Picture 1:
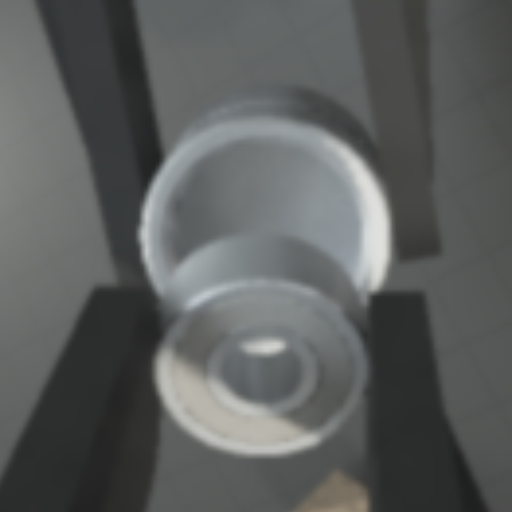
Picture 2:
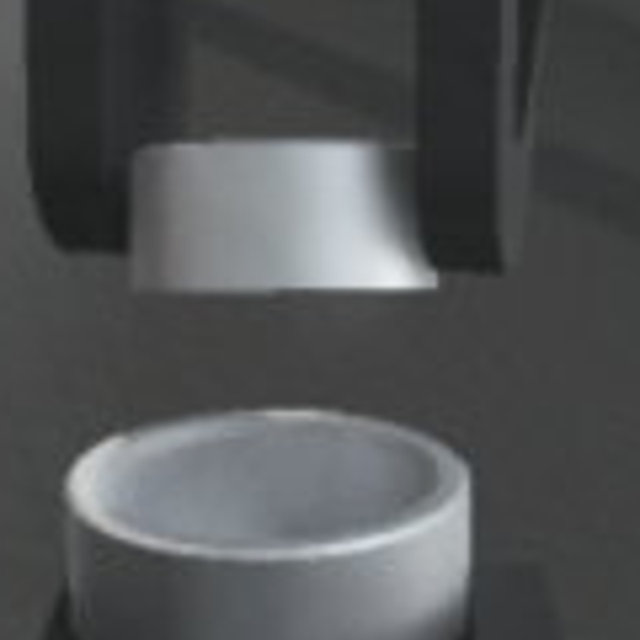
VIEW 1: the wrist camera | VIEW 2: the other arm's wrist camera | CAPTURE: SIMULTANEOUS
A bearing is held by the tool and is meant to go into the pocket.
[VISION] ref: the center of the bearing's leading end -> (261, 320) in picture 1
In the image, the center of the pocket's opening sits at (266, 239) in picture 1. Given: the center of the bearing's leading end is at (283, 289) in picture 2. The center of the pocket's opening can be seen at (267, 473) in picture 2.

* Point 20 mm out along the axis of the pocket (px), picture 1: (254, 297)
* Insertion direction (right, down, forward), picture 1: [-0.01, -0.06, 1.00]
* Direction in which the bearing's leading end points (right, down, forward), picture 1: [-0.07, -0.31, 0.95]
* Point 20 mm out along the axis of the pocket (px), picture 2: (262, 150)
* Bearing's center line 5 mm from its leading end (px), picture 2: (283, 208)
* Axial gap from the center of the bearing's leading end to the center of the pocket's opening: 10.2 mm
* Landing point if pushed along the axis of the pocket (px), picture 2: (286, 444)
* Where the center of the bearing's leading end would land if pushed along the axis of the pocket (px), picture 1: (267, 289)
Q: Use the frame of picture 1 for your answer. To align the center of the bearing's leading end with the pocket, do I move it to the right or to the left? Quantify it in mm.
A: 1.0 mm left
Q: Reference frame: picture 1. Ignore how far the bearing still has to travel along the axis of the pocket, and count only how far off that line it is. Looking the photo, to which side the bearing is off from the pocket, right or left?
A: Right
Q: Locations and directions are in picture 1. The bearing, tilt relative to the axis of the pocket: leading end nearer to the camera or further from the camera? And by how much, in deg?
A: 14 degrees nearer
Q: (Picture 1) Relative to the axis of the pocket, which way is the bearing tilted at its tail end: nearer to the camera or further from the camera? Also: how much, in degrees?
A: 14 degrees further
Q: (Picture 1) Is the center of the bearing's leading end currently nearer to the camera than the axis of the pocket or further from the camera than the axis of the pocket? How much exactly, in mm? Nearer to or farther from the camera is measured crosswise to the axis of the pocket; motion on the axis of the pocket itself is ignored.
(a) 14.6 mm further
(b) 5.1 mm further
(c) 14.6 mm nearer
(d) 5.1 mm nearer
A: b
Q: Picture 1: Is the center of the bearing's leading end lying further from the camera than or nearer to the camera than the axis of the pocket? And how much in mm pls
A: 5.1 mm further
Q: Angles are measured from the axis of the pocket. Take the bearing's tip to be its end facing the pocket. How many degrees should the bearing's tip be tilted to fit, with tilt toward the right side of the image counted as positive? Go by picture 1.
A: 6°
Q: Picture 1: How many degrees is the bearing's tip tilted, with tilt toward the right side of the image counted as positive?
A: -6°
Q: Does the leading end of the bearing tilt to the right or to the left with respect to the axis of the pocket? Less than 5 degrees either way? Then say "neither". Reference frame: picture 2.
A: neither
